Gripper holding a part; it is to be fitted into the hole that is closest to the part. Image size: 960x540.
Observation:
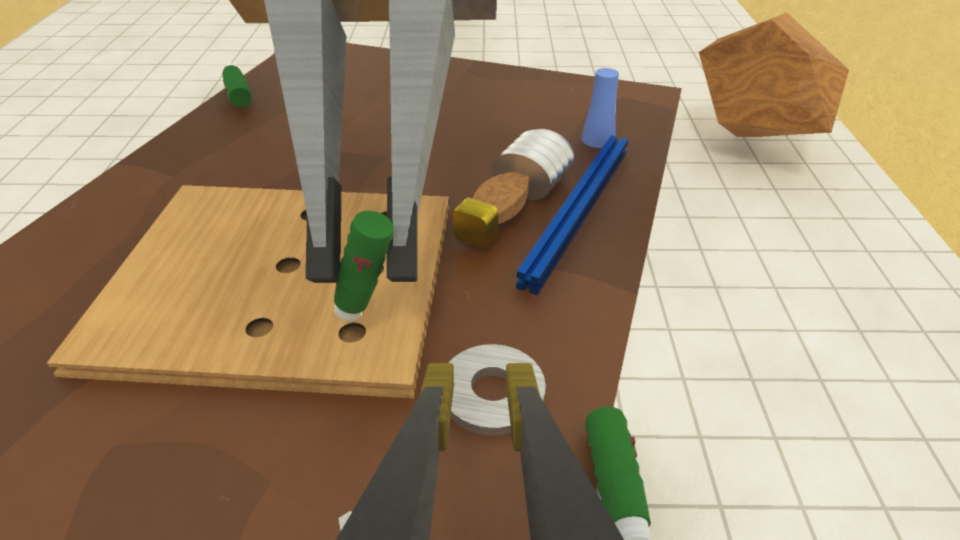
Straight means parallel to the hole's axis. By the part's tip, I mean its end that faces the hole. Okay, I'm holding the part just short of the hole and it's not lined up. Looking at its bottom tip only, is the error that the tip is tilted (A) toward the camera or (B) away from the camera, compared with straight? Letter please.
B

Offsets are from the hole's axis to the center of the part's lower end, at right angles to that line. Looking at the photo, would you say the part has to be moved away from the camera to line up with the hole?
Yes

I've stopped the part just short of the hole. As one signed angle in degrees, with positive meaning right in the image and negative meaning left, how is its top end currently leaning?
17°

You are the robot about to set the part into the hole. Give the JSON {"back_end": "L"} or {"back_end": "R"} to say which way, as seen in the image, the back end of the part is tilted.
{"back_end": "R"}

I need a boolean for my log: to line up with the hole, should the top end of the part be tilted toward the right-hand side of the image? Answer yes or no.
no
